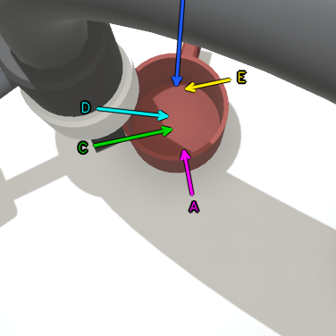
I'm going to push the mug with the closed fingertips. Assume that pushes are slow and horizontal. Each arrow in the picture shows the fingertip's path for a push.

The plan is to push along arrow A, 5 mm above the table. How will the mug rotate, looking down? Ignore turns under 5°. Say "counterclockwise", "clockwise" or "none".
none
